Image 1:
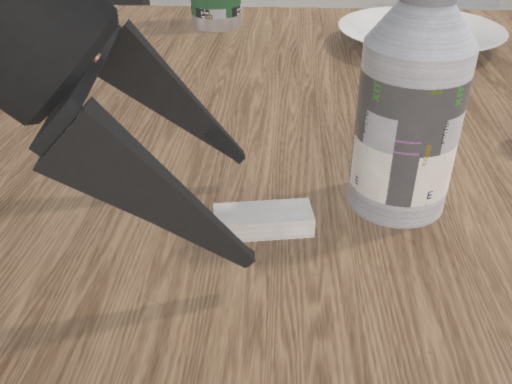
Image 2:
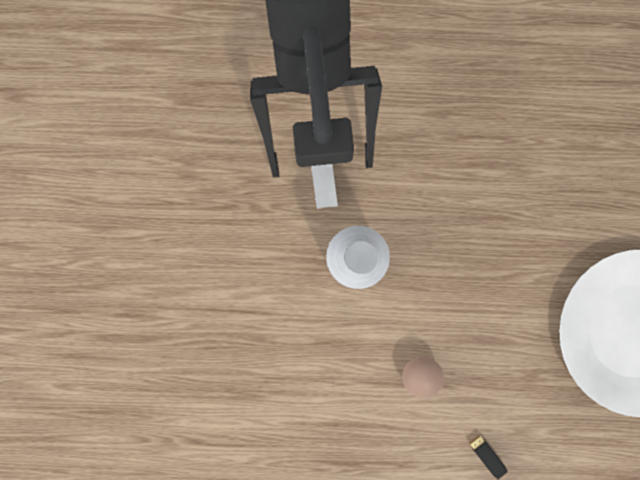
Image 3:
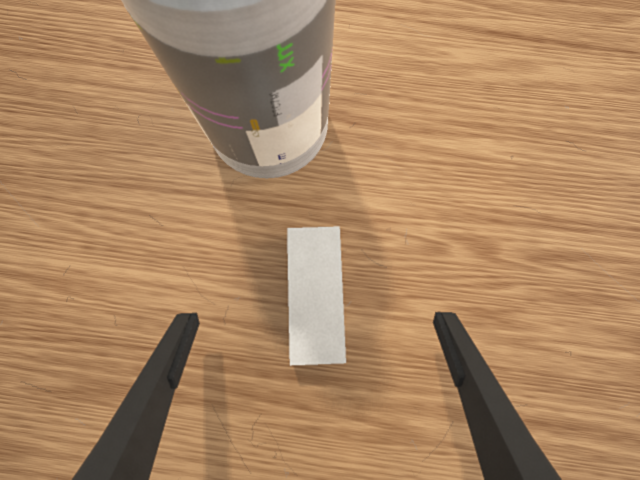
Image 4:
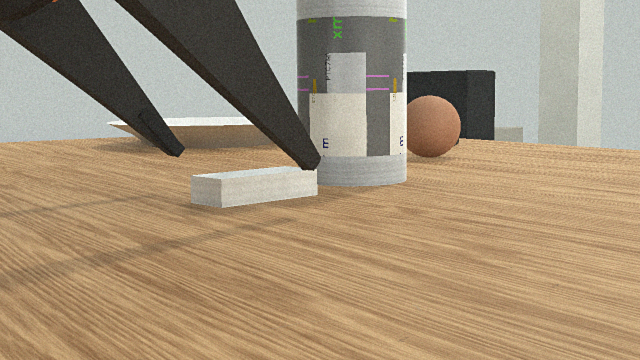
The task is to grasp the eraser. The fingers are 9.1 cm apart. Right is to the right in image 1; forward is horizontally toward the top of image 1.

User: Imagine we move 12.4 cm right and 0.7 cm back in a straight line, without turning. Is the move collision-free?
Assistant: No
